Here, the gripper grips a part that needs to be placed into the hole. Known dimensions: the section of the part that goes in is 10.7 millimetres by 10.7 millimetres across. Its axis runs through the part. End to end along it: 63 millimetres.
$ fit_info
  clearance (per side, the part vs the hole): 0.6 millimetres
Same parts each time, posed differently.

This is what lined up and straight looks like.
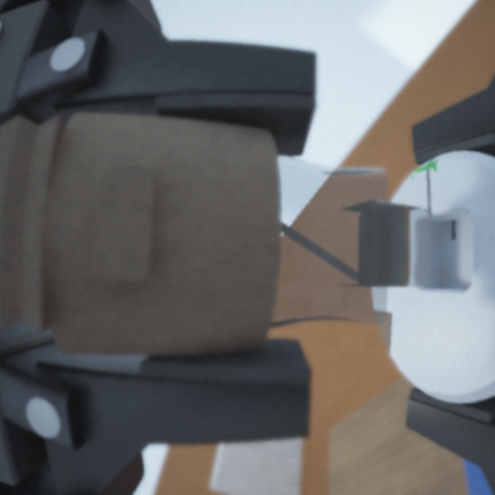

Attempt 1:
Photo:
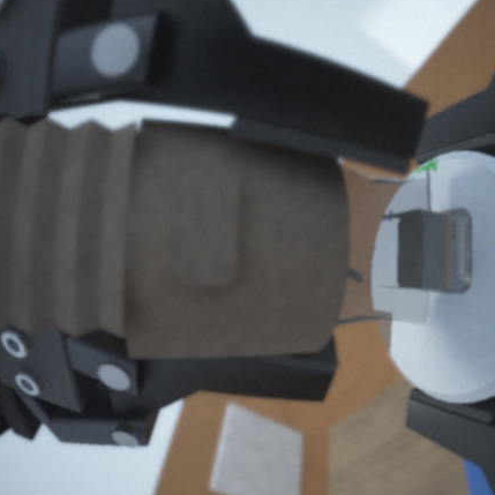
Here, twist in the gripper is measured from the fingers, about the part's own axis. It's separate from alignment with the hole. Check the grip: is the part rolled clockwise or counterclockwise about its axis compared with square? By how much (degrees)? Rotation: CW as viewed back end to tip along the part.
31° counterclockwise
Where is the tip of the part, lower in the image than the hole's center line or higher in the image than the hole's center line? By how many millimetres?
0.3 mm lower
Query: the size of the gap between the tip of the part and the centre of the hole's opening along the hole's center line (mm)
0.2
